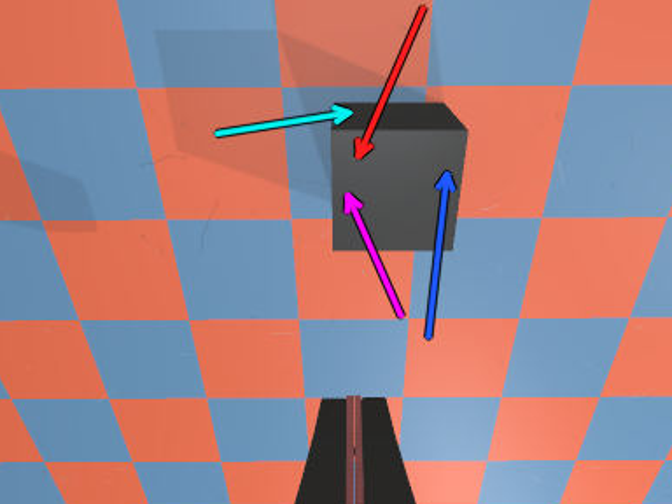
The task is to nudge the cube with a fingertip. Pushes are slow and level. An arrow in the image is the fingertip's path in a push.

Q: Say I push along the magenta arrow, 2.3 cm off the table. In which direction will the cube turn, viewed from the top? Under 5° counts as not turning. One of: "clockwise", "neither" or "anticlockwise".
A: clockwise
